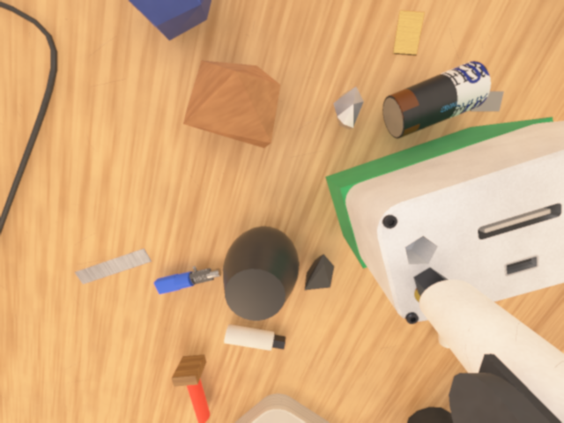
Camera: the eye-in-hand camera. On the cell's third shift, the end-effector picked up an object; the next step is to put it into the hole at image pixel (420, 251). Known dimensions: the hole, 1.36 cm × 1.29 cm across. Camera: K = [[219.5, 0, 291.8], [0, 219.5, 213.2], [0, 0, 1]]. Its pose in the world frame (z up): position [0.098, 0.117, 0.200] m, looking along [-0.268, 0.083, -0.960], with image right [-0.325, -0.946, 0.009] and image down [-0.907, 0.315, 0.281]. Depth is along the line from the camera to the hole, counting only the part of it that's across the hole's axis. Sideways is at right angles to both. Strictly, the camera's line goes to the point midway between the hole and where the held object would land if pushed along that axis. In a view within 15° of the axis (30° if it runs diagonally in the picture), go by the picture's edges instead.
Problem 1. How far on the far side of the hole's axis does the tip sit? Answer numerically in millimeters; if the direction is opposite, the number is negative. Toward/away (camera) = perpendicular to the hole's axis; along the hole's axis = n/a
12.4
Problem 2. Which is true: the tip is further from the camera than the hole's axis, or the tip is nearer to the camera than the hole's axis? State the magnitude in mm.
further, 12.4 mm
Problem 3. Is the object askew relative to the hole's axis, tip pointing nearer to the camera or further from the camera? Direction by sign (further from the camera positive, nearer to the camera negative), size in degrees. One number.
7
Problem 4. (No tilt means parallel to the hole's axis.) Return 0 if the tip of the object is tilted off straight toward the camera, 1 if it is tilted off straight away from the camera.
1
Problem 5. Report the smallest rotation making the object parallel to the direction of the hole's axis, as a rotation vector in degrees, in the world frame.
[4, -6, 0]
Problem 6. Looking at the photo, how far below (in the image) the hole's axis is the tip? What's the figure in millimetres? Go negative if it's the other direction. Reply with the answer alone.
7.1
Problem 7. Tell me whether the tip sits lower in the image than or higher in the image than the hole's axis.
lower
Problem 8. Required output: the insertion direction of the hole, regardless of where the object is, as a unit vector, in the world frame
[0.00, 0.00, -1.00]
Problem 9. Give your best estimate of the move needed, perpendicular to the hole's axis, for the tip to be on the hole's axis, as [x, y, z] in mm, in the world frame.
[14.3, 0.3, 0.0]
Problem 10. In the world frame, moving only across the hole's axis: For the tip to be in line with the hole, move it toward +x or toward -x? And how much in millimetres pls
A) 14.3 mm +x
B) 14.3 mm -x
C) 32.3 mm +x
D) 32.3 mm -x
A
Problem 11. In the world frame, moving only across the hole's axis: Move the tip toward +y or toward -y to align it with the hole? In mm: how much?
+y, 0.3 mm
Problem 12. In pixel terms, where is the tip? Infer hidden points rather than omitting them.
(428, 281)
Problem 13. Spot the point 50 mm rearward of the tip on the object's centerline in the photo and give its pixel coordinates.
(552, 403)
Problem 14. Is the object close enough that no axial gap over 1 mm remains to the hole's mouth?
yes
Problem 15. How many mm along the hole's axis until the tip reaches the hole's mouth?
0.9 mm
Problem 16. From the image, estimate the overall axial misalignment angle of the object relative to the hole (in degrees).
7°
